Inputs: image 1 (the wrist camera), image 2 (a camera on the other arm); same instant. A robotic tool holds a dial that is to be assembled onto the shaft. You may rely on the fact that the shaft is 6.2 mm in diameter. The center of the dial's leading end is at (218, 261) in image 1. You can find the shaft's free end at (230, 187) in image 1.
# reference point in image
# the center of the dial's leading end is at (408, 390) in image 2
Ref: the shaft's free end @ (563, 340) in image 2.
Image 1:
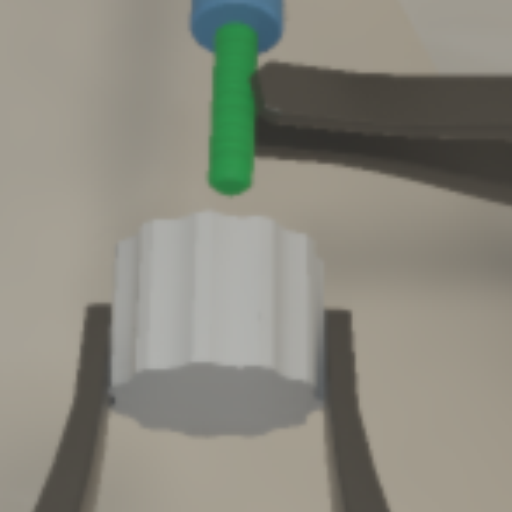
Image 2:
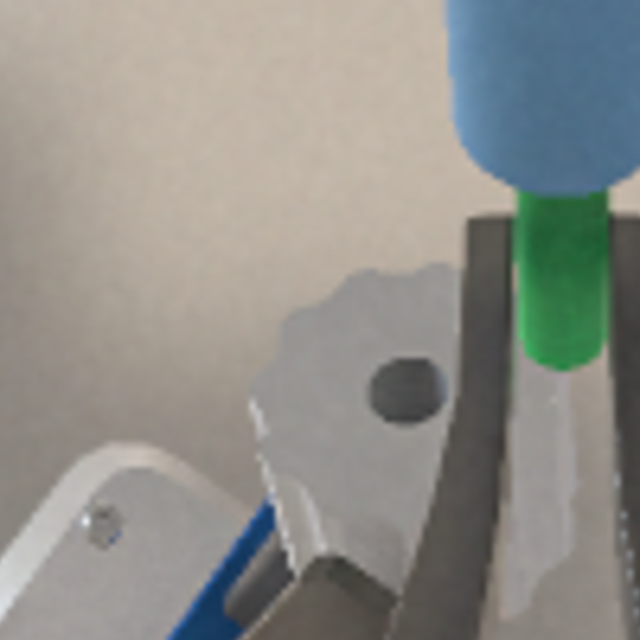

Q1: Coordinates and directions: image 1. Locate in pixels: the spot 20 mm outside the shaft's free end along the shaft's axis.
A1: (224, 317)
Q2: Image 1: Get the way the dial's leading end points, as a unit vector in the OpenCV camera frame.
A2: [0.01, -0.93, 0.38]
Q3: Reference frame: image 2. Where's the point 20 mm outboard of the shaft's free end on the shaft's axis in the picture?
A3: (564, 477)
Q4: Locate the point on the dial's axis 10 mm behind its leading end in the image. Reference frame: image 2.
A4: (420, 458)
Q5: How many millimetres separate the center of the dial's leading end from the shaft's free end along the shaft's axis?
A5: 20 mm
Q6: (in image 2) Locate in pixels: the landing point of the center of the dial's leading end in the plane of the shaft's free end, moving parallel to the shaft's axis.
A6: (393, 249)
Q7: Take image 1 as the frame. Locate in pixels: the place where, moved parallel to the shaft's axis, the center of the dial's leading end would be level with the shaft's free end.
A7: (224, 124)
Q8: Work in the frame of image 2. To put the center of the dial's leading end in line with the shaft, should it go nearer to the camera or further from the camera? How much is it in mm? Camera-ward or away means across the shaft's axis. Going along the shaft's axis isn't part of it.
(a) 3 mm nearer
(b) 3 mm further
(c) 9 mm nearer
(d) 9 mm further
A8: c
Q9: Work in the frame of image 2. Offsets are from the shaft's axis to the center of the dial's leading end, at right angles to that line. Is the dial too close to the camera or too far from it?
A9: Too far
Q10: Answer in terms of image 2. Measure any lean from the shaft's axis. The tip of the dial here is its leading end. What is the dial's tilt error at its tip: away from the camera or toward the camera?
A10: The tip is off by 3° away from the camera.
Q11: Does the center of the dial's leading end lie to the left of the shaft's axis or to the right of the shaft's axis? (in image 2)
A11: left
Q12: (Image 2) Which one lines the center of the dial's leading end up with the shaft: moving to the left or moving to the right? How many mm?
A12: 12 mm right
